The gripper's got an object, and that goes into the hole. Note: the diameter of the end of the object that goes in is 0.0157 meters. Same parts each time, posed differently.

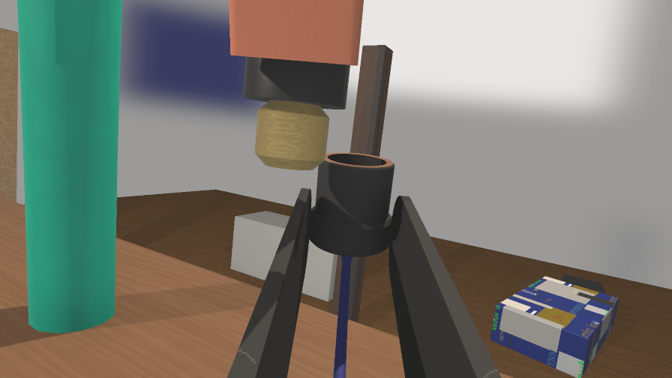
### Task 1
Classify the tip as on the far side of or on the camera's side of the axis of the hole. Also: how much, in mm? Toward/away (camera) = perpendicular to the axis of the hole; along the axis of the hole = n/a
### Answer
camera's side, 20 mm
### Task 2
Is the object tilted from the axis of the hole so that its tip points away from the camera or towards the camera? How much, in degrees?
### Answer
towards, 7°
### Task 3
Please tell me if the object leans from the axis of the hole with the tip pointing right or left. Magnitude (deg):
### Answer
left, 1°
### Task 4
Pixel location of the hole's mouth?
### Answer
[356, 159]
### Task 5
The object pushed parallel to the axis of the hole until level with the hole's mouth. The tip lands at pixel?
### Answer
[289, 170]
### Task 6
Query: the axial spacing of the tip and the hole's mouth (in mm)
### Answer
1 mm

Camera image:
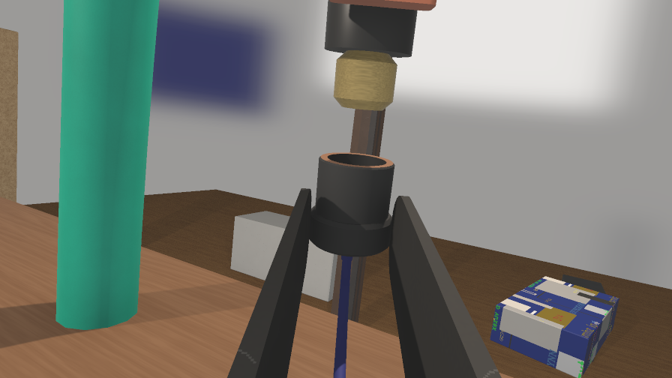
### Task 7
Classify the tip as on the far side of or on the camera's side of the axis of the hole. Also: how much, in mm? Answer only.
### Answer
0 mm
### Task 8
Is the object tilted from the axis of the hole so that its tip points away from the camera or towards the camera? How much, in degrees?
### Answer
0°
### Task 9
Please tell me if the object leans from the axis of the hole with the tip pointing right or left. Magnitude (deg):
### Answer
0°
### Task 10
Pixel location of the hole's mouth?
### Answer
[356, 159]
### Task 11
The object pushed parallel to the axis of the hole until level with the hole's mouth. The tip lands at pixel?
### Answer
[356, 159]
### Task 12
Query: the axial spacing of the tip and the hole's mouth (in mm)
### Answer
14 mm

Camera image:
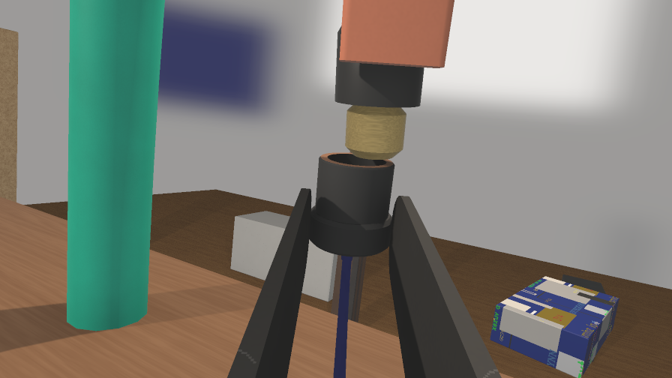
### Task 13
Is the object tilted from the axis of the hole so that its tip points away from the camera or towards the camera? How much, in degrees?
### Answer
away, 3°
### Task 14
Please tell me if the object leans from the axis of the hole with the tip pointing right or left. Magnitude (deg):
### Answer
right, 2°
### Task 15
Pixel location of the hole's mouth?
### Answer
[356, 159]
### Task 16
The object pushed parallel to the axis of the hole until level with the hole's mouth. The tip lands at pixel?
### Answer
[372, 161]
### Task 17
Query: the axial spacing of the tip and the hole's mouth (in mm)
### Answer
2 mm

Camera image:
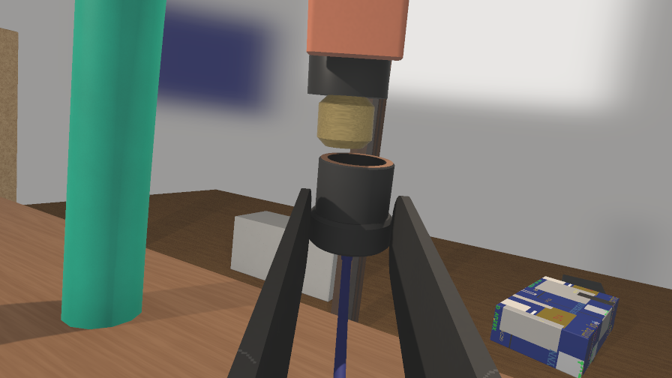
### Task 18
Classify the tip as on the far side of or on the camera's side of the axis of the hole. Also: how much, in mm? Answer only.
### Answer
far side, 5 mm
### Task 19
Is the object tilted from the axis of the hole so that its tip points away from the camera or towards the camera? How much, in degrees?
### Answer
towards, 3°
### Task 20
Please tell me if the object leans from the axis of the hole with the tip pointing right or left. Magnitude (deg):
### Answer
right, 1°
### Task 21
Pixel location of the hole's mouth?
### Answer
[356, 159]
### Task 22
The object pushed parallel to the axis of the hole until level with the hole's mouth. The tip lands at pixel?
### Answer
[343, 155]
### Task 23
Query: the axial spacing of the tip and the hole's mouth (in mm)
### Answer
2 mm

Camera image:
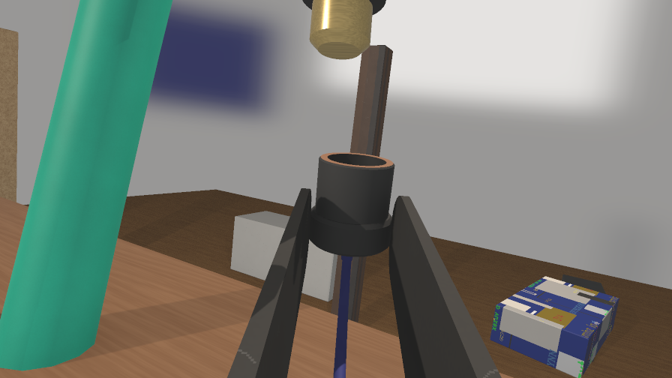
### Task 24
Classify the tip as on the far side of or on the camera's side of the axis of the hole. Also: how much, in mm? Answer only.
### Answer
far side, 1 mm
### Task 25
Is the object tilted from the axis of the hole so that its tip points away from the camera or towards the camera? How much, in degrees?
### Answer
towards, 18°
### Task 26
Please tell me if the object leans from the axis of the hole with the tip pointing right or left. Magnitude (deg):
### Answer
right, 1°
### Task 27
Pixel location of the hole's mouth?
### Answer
[356, 159]
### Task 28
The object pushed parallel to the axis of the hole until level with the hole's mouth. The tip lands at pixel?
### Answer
[330, 156]
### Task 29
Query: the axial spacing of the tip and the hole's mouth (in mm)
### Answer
28 mm

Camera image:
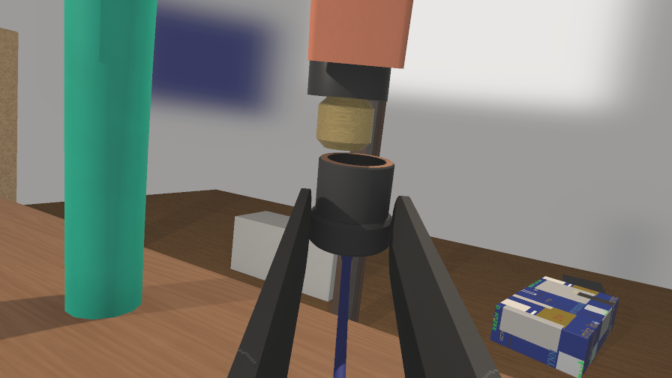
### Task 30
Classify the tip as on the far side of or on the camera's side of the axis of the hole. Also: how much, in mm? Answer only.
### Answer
far side, 5 mm
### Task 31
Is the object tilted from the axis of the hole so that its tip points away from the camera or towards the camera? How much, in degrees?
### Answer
towards, 3°
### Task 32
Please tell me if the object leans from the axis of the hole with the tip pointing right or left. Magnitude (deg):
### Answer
0°
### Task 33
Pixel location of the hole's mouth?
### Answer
[356, 159]
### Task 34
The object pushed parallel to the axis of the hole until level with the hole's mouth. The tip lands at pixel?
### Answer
[342, 155]
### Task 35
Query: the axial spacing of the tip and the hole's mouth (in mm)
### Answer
2 mm

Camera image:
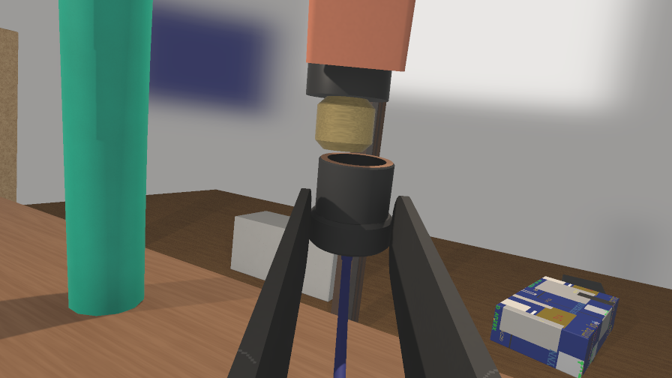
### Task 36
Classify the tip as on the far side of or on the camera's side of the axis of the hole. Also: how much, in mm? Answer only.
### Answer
0 mm
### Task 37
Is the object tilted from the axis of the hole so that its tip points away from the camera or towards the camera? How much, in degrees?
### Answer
towards, 6°
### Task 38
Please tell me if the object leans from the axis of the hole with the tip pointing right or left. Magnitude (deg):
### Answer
0°
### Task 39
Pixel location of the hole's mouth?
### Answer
[356, 159]
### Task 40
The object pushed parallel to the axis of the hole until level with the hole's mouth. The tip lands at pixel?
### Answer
[342, 157]
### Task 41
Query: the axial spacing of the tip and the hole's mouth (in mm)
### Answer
2 mm
